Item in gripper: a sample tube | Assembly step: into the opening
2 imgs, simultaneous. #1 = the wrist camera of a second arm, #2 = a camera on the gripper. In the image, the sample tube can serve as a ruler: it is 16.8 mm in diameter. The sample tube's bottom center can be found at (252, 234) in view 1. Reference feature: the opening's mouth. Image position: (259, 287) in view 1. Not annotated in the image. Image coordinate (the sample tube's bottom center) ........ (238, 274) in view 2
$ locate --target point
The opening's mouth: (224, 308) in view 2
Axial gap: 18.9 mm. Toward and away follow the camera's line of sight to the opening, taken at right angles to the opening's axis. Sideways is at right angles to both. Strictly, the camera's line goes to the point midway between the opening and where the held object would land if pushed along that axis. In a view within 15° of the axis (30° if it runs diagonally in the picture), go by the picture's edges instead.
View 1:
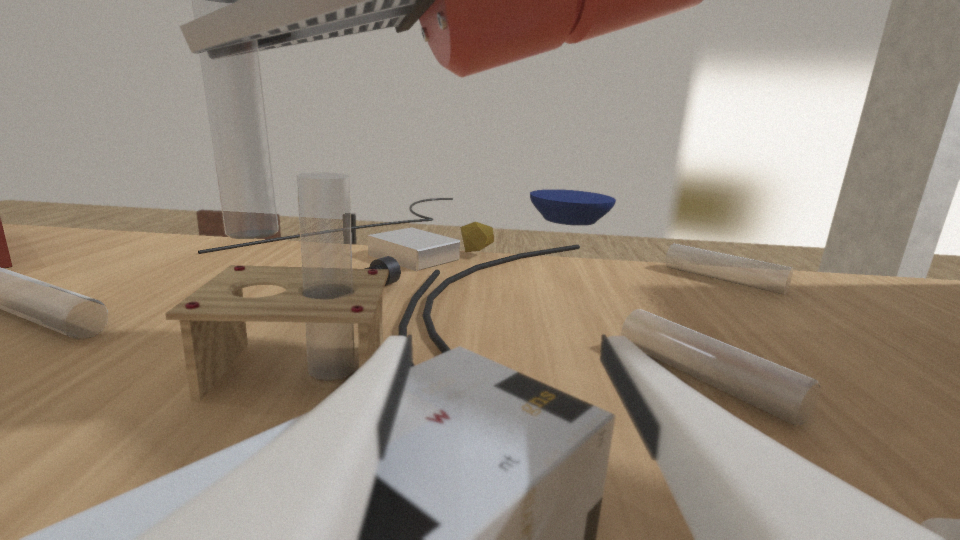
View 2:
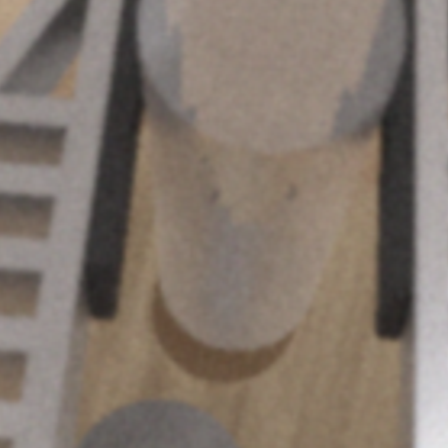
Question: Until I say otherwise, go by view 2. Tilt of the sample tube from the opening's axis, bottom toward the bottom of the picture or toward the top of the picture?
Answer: down
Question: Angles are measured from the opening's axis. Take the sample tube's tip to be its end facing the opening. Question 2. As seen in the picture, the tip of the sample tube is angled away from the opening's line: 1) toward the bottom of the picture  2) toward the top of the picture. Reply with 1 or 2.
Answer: 1
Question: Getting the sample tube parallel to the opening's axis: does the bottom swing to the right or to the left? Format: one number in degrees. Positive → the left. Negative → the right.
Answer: -1.3
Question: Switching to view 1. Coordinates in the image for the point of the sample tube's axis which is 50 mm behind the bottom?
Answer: (232, 77)
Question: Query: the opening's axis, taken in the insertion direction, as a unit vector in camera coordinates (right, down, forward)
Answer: [-0.05, 0.95, 0.31]
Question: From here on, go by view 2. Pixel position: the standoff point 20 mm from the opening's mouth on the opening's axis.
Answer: (224, 278)
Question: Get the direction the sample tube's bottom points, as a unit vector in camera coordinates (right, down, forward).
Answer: [-0.09, 0.29, 0.95]
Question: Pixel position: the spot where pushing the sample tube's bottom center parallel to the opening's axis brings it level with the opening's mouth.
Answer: (237, 302)
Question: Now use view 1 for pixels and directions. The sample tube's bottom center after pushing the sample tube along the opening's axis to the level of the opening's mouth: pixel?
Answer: (257, 286)
